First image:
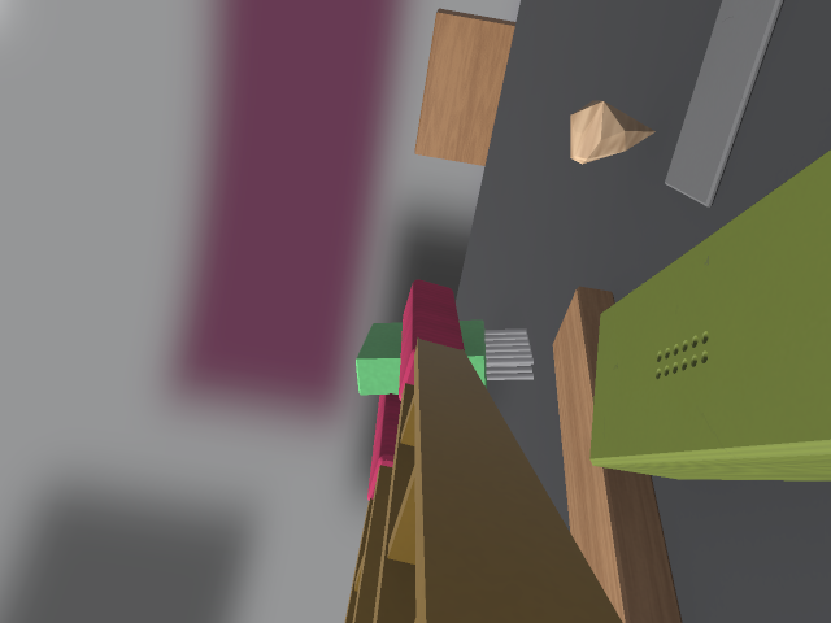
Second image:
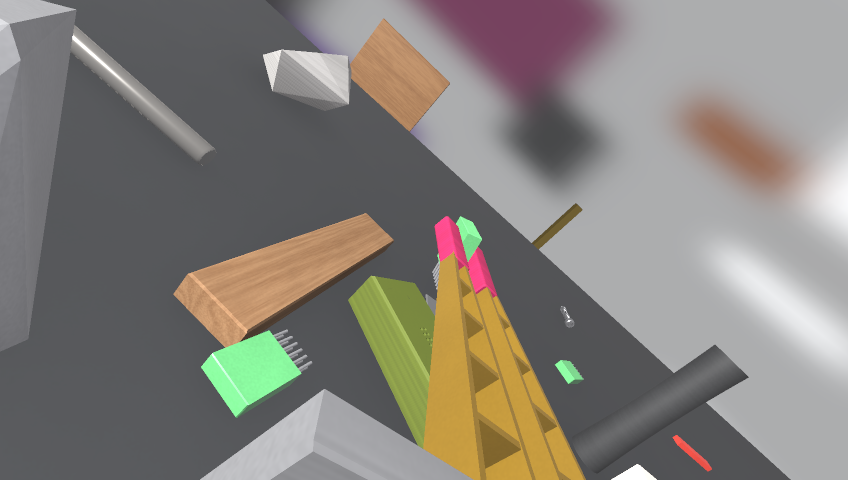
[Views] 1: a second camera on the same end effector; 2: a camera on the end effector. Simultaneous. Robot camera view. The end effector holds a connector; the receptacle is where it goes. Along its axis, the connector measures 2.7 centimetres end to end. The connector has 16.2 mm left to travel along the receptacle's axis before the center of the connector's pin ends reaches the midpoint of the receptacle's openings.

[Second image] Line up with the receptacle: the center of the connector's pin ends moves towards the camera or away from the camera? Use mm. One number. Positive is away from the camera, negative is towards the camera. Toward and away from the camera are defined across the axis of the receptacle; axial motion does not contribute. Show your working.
The second image: tip at (437, 281), receptacle at (430, 342)
The first image: tip at (529, 352), receptacle at (680, 356)
Let g be the gap along the axis, d the offset away from the second image's camera, and s the offset downward in the second image
s ≈ -15.8 mm
In the second image it looks 18.0 mm out along the axis: 0.88 g + 0.47 d + 0.03 s = 18.0
In the first image it looks 3.3 mm across the axis (down is positive): -0.77 d - 0.64 s = 3.3
Solving: g = 16.3 mm, d = 8.8 mm
Final answer: -8.8
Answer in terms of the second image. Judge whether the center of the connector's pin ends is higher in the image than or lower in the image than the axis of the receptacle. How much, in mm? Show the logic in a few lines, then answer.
Tip at (437, 281), receptacle at (430, 342)
Gap along the axis ≈ 16.2 mm
Pushed straight in, it lands at (412, 306)
Its miss has a component of 38.8 px up in the image
Scale that way ≈ 2.46 px/mm
Offset = 38.8 / 2.46 = 15.8 mm
Final answer: 15.8 mm higher
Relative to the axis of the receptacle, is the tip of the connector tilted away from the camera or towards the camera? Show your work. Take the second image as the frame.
Tip at (437, 281)
20 mm back along its center line: (461, 241)
If it were straight, that would be at (471, 248)
The difference has a component of 0.9 px towards the camera
At about 0.67 px/mm, that's 0.9 / 0.67 = 1.3 mm
Its back end leans asin(1.3 / 20) = 4° that way, so its tip points away from the camera
Final answer: away
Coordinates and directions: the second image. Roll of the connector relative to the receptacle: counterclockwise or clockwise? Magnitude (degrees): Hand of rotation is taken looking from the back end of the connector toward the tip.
34 deg clockwise
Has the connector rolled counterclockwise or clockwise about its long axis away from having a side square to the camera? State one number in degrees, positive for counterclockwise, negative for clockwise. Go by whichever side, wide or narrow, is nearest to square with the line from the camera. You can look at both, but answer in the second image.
+23
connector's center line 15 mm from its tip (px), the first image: (437, 355)
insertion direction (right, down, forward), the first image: [0.99, 0.16, 0.02]
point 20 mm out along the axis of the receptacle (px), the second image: (465, 310)
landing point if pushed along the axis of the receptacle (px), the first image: (627, 368)
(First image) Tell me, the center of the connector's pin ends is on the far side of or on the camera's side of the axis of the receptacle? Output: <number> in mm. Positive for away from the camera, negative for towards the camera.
+17.8
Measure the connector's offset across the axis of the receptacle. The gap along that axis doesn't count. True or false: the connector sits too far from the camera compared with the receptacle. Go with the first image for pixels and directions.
True
